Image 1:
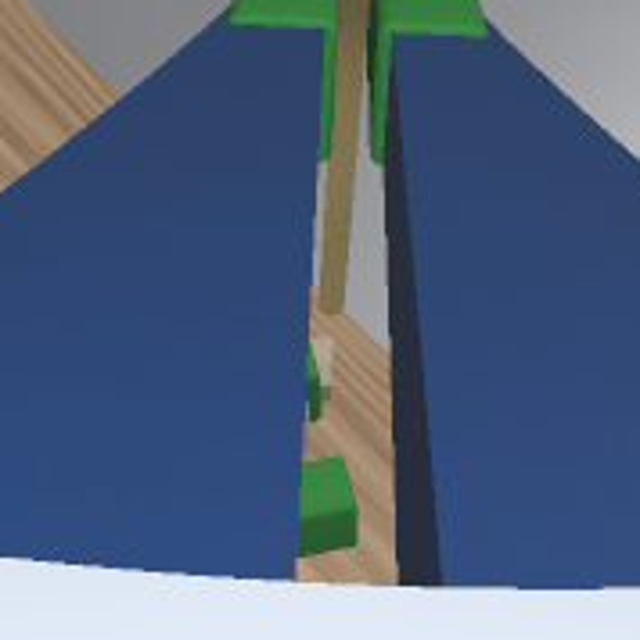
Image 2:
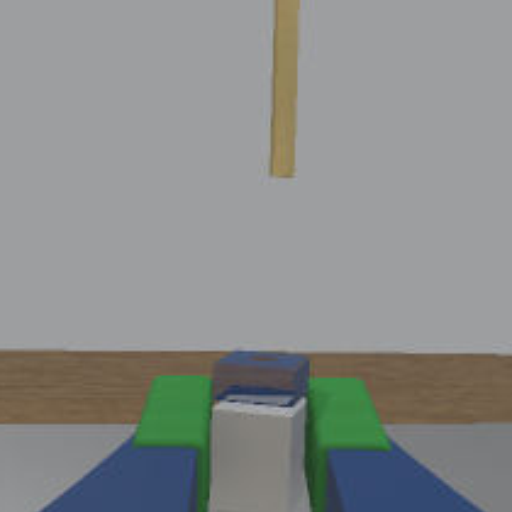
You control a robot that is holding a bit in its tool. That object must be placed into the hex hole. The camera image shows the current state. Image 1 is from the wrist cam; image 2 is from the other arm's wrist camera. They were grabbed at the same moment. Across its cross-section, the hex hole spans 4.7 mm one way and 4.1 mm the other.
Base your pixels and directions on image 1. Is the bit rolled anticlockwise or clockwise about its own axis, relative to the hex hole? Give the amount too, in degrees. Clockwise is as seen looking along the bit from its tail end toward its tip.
Can't tell exactly from this view: somewhere between 26° clockwise and 6° anticlockwise. I'd look again from closer, or from another side.

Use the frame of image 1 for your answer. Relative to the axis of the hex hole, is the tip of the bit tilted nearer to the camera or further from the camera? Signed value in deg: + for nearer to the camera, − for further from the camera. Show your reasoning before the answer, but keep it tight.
If it were straight, the bit would be seen about 37° from end-on
It's seen about 37° from end-on
Its tail end leans 37 - 37 = 0°
=> 0
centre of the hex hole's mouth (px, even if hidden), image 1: (271, 408)
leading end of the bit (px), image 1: (331, 306)
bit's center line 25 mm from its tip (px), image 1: (340, 185)
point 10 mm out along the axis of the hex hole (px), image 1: (272, 372)
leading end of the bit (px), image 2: (281, 177)
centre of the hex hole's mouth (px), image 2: (262, 358)
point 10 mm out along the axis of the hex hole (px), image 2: (265, 292)
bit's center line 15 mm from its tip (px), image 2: (284, 80)
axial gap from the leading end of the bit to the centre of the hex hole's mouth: 27.0 mm
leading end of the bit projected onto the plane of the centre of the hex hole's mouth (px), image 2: (275, 350)
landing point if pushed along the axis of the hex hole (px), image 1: (322, 412)

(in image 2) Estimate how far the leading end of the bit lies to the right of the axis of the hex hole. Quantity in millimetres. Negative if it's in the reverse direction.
1.9
